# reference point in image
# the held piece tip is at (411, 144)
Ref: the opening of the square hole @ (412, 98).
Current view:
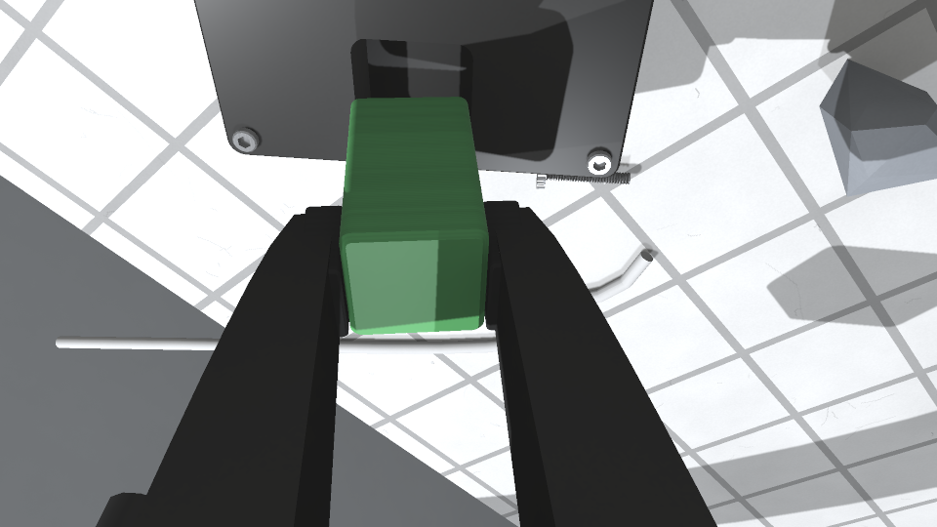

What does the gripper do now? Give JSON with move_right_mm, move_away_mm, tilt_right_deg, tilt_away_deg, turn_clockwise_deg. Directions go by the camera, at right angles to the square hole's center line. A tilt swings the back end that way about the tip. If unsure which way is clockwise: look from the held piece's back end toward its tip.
{"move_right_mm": -2.5, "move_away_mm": -3.9, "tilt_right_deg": -9, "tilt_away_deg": 2, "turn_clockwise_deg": 0}
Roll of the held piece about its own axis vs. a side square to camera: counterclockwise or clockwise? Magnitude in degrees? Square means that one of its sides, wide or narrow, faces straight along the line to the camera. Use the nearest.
0.0°
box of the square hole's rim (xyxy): [349, 37, 473, 152]
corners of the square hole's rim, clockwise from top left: (349, 37), (473, 45), (470, 152), (359, 145)
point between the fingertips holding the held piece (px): (414, 236)
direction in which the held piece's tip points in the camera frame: [-0.08, -0.68, 0.73]
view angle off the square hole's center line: 29.5°
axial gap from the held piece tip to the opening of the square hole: 13.9 mm
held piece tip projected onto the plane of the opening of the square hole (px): (419, 114)
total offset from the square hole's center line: 4.6 mm
